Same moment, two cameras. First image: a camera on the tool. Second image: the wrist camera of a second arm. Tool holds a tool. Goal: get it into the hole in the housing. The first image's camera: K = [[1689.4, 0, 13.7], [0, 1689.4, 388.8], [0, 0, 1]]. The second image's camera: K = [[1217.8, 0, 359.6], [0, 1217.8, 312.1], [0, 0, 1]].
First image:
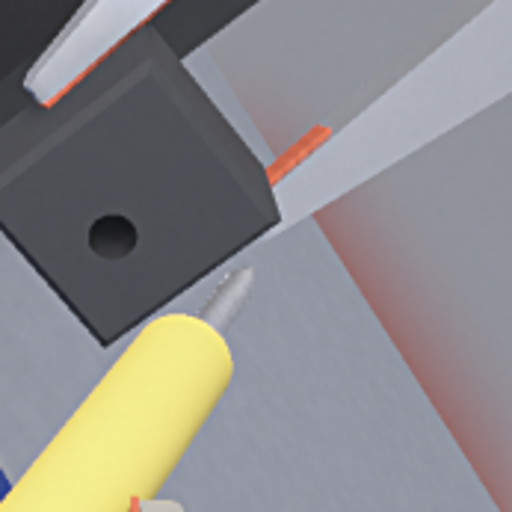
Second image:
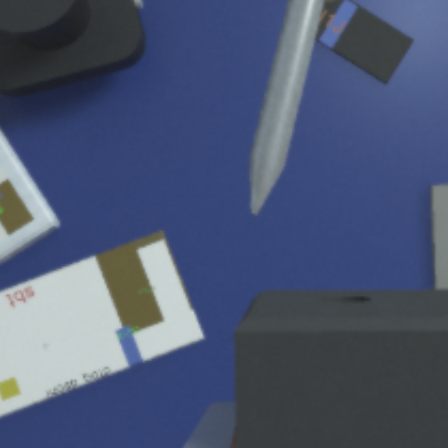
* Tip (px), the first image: [251, 268]
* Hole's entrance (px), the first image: [112, 237]
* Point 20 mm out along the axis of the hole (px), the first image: [117, 297]
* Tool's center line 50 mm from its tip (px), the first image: [125, 439]
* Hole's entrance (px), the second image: [346, 299]
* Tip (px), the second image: [254, 214]
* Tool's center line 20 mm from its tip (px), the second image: [293, 51]
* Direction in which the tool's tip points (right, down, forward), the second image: [-0.22, 0.97, -0.14]
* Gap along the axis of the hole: 12 mm
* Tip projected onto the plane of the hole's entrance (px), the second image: [255, 314]
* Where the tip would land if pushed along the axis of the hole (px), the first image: [242, 235]
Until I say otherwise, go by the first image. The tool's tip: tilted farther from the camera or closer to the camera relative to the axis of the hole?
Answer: Farther
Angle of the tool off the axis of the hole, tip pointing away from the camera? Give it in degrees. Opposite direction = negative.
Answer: 4.8
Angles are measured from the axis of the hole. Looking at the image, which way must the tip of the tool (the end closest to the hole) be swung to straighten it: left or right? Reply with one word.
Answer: left
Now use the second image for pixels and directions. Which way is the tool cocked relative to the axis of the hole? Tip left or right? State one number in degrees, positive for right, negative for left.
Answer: -13.8
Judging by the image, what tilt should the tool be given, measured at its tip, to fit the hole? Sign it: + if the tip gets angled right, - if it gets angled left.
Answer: 13.8°
